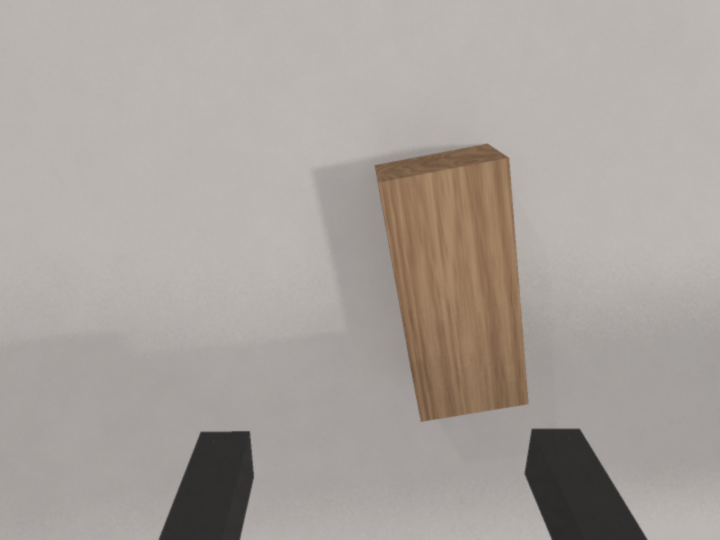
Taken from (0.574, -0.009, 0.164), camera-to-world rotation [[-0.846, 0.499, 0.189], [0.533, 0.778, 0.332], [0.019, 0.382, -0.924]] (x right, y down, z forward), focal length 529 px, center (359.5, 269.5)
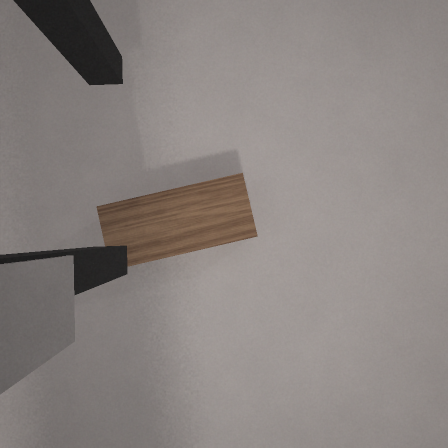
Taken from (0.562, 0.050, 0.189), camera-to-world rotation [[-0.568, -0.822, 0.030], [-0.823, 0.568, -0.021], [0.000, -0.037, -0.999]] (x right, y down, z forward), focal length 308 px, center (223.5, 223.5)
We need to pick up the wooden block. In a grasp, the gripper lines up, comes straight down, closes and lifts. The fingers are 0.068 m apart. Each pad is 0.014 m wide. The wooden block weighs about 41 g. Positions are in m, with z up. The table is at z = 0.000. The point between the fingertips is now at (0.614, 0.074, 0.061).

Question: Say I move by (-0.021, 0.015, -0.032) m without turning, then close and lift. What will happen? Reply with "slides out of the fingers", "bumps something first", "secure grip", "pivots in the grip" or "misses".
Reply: misses

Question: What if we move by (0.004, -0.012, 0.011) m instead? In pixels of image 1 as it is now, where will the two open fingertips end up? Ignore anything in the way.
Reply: (195, 461) and (502, 458)

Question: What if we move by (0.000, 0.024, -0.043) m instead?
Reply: (315, 411) and (517, 410)

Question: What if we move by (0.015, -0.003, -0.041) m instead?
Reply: (229, 379) and (441, 377)
